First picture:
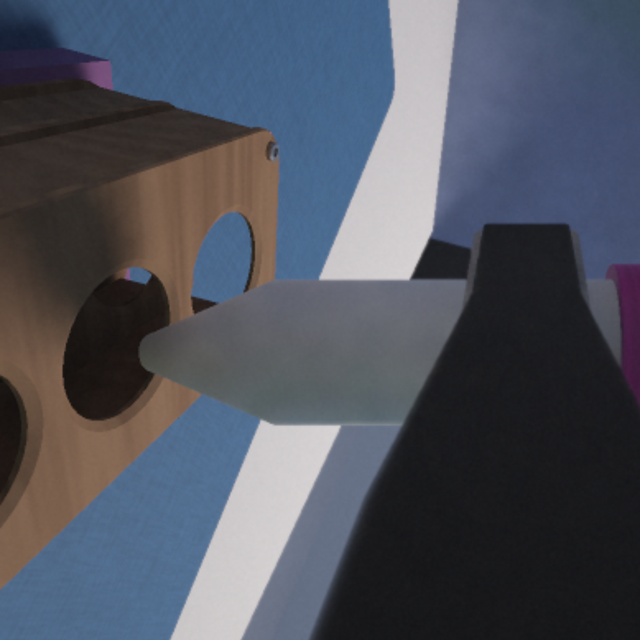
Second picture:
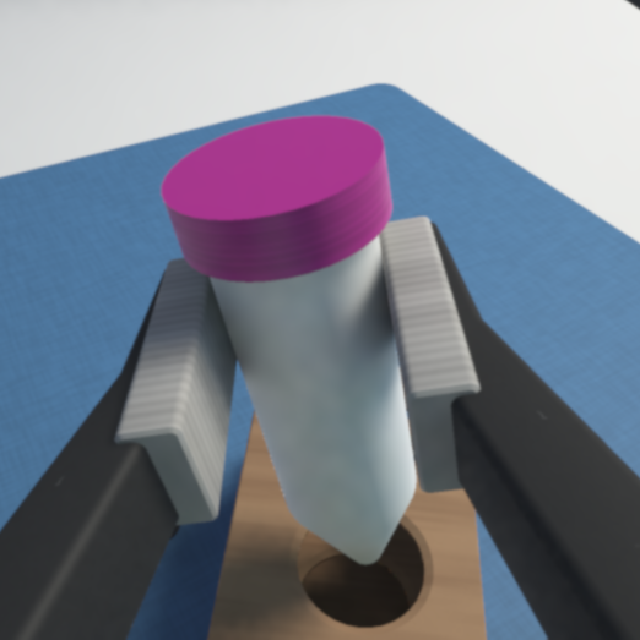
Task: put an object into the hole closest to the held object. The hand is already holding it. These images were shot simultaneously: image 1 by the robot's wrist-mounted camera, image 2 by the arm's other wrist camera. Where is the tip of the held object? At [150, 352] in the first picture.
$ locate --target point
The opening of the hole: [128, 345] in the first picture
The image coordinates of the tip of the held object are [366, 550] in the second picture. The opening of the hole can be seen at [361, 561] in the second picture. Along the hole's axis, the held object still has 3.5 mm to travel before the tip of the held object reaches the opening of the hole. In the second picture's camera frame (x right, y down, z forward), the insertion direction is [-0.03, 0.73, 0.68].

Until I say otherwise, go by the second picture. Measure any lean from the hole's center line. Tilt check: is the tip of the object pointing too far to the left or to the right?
right
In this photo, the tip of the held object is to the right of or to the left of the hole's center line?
Right
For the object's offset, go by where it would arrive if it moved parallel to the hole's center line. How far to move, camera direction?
1 mm toward the camera.
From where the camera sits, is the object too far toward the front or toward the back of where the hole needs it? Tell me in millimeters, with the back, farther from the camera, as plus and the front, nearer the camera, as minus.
+1 mm
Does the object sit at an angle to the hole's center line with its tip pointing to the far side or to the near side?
Near side
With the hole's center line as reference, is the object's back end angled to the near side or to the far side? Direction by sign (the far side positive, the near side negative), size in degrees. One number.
3.4
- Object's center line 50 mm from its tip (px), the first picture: [434, 352]
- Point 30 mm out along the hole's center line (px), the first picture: [296, 388]
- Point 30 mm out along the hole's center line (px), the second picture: [375, 482]
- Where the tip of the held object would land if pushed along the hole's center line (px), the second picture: [364, 559]
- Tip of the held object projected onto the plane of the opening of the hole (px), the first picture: [130, 347]
